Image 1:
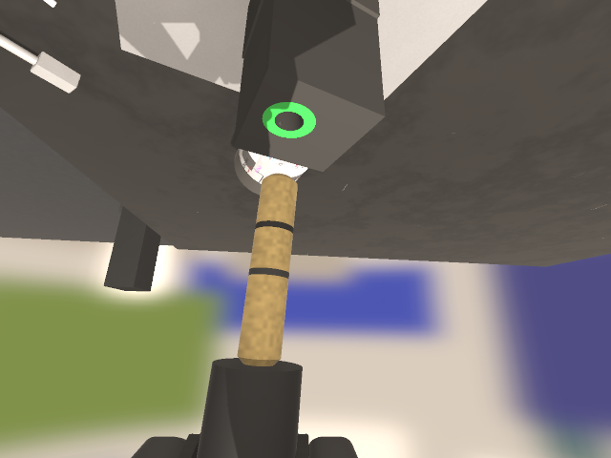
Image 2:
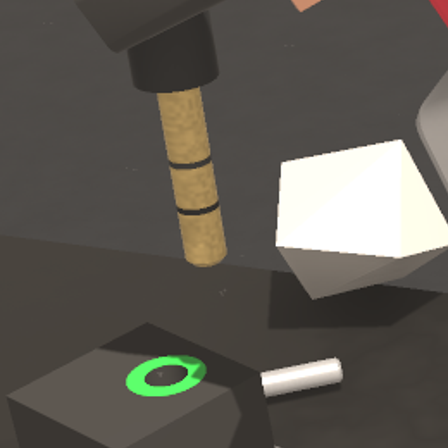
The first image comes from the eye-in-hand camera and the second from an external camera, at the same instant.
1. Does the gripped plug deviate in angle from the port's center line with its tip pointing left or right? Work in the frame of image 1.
Right

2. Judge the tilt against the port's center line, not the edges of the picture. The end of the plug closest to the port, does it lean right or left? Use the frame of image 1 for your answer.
It leans right.

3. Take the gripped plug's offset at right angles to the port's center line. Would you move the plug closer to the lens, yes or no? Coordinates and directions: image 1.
No

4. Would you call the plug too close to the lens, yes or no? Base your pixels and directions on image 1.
Yes

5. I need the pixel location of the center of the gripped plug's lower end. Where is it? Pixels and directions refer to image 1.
(280, 179)

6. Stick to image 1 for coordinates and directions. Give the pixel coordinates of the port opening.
(289, 121)

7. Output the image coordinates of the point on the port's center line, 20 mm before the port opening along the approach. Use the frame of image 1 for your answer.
(285, 197)

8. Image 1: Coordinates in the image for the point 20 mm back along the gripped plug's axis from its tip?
(266, 293)

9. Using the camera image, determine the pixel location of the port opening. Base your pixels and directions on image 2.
(166, 375)

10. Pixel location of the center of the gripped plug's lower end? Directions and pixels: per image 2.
(207, 260)

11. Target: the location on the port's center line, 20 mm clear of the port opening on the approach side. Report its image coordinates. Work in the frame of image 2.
(142, 265)

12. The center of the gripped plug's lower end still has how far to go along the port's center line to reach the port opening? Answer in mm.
21.6 mm

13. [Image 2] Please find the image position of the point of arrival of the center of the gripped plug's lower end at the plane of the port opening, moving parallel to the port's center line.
(231, 380)

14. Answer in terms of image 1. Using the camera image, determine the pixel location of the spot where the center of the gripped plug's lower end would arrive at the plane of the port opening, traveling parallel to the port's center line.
(285, 84)

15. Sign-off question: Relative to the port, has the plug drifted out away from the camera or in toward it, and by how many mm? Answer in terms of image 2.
In toward the camera, 5.7 mm

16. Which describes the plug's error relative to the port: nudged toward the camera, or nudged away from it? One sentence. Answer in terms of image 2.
It's nudged toward the camera.
